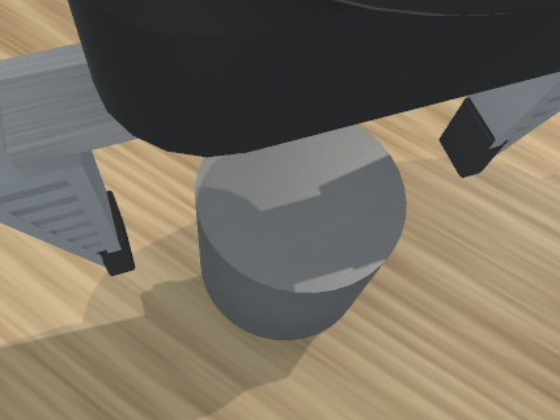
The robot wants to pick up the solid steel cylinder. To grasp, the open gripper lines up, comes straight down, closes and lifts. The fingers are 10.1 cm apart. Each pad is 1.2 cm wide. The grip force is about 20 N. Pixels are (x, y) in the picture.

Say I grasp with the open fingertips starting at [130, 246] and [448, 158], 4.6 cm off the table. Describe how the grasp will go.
It's held firmly, and lifts cleanly.
